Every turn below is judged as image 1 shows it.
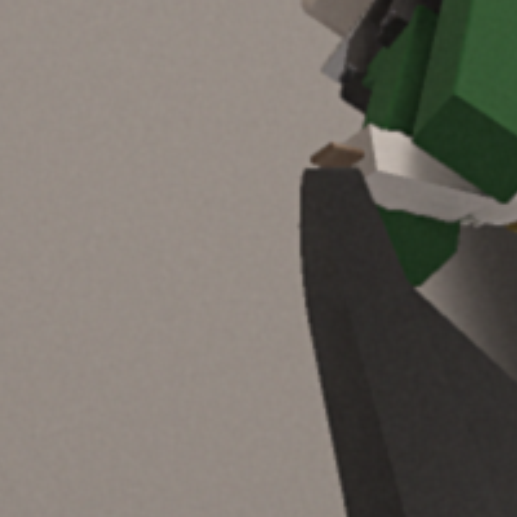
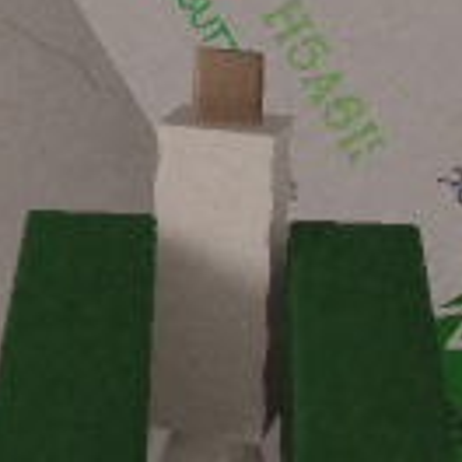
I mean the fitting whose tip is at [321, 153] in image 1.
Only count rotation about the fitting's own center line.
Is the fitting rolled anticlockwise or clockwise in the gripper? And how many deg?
16 degrees clockwise
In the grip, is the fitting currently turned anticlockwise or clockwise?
Clockwise
